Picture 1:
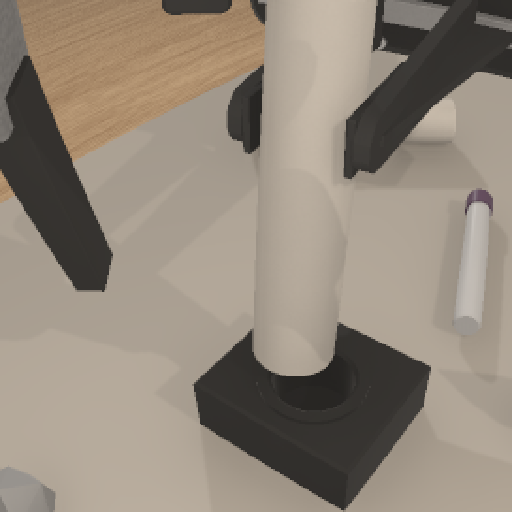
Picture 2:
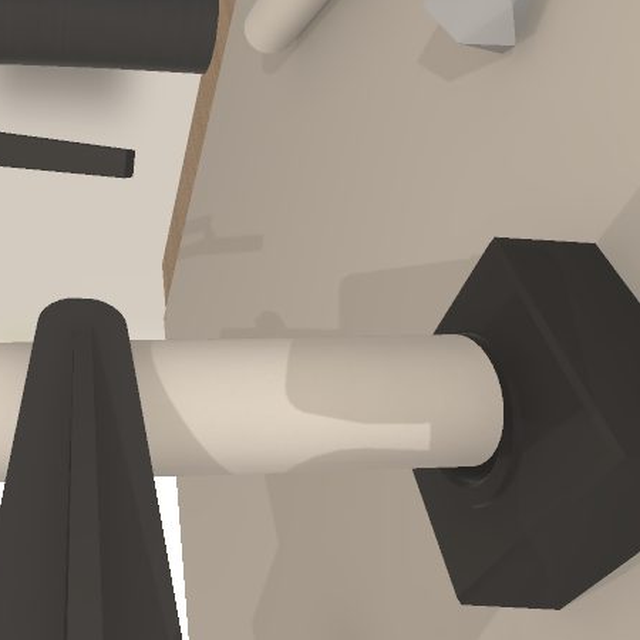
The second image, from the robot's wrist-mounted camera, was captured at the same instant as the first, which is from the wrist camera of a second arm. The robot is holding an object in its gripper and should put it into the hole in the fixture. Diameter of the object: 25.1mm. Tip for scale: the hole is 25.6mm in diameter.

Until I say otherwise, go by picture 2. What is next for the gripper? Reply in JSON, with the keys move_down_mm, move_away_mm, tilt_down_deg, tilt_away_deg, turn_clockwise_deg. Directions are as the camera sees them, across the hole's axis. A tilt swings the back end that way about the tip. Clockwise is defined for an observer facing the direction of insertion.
{"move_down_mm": 3.6, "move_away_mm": 8.9, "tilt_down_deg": -5, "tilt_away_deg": 3, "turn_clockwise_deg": 0}
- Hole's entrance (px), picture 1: (313, 376)
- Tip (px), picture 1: (293, 348)
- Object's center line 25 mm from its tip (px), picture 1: (298, 283)
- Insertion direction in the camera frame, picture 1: [-0.03, 0.75, 0.66]
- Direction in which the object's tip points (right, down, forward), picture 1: [-0.08, 0.80, 0.60]
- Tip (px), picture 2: (459, 399)
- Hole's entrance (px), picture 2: (459, 417)
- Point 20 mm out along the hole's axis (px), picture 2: (363, 411)
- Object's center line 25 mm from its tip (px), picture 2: (335, 402)
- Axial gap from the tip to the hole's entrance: 4.9 mm
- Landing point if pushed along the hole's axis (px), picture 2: (484, 400)
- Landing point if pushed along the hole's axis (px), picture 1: (293, 358)
